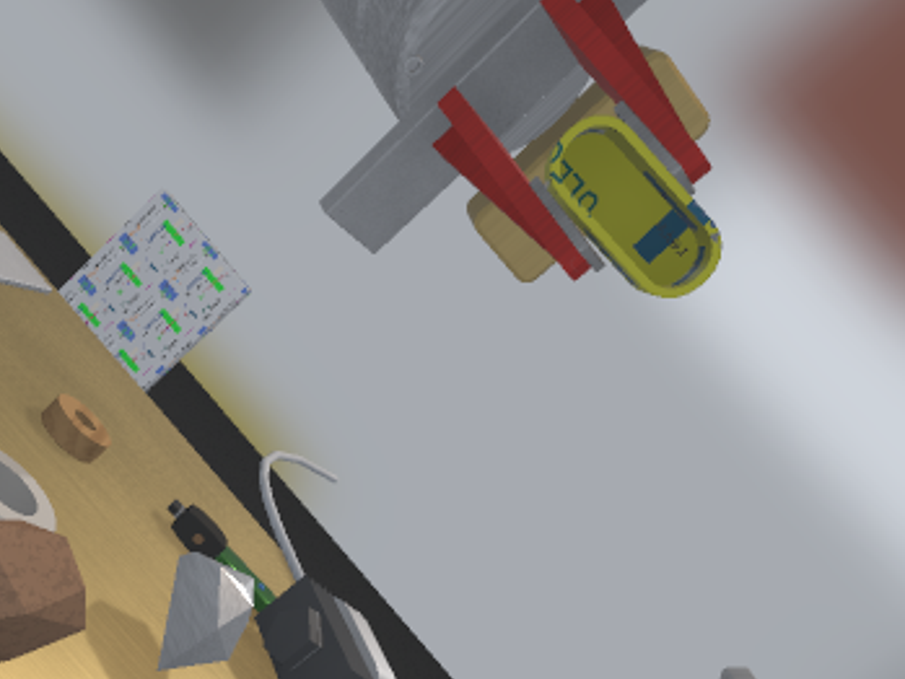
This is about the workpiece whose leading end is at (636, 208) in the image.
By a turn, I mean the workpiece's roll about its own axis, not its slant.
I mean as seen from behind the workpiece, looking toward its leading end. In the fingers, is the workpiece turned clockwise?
yes
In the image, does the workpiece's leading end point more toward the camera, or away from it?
toward
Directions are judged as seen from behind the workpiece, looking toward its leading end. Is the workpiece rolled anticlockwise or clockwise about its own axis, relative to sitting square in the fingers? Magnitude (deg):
clockwise, 4 deg
